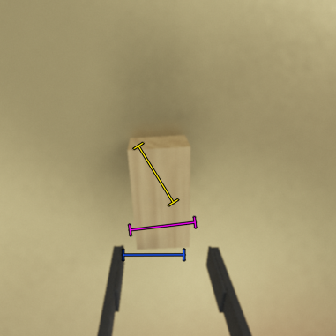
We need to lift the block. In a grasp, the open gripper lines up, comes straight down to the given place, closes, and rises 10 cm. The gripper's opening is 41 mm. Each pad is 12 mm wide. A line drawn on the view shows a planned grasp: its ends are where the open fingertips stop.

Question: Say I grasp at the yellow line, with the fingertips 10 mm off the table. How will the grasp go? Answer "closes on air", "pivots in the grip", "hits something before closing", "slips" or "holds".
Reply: hits something before closing
